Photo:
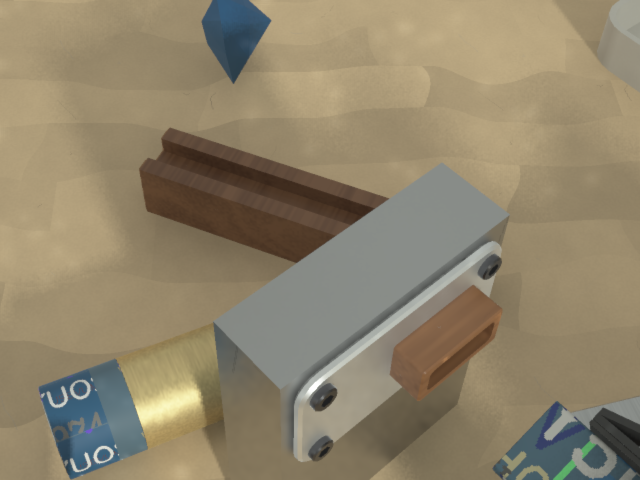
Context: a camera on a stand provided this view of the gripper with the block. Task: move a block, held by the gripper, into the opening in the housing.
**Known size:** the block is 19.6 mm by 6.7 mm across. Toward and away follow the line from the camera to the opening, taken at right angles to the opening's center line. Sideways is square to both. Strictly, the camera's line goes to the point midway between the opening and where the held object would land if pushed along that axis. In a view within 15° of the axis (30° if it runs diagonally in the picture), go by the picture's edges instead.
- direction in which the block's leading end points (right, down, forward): [-0.66, -0.61, 0.44]
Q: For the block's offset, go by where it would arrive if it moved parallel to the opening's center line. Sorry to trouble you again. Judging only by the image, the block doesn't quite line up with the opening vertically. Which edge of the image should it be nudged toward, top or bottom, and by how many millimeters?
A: Top, 3.8 mm
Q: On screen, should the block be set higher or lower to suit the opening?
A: higher
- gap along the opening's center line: 21.4 mm
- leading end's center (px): (525, 436)
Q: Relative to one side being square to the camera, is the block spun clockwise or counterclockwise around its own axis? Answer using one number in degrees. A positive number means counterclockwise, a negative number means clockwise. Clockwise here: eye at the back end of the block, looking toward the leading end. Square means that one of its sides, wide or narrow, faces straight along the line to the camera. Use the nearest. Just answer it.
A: -4.1
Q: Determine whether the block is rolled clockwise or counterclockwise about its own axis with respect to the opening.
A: counterclockwise
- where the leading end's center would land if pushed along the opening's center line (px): (451, 369)
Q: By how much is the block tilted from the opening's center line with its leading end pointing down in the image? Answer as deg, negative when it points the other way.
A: -1.2
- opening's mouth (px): (461, 355)
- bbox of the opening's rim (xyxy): [426, 319, 495, 392]
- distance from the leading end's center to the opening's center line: 4.0 mm
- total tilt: 1.4°
